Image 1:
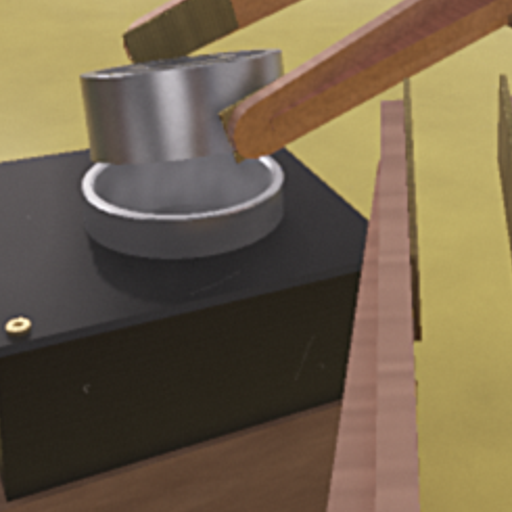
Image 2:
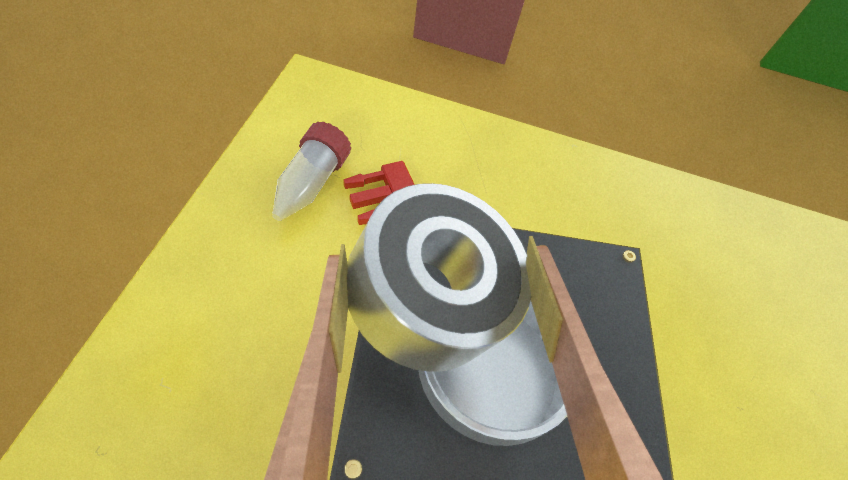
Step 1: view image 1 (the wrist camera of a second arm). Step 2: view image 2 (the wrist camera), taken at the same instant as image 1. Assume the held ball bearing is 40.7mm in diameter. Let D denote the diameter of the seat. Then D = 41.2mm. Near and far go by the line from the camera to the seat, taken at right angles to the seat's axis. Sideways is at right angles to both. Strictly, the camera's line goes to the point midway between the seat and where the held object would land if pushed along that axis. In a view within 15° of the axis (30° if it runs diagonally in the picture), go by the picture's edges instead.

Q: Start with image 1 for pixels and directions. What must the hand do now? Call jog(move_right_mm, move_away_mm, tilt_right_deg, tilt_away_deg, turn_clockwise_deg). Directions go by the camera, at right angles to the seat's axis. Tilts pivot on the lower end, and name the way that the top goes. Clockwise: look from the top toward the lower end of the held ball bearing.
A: jog(-2.1, 25.6, 6, -14, 0)
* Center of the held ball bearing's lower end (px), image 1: (193, 143)
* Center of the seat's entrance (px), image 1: (184, 175)
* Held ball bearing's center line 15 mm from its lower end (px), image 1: (183, 71)
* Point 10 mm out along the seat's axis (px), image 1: (183, 136)
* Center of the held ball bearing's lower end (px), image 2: (424, 289)
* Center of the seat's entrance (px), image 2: (503, 350)
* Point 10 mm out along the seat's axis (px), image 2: (513, 338)
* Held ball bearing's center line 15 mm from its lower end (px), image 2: (449, 262)
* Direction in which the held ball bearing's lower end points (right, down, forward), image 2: [-0.37, 0.49, 0.79]
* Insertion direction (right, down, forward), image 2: [-0.12, 0.52, 0.85]
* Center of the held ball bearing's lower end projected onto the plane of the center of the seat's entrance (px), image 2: (416, 318)
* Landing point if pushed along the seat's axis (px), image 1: (195, 223)
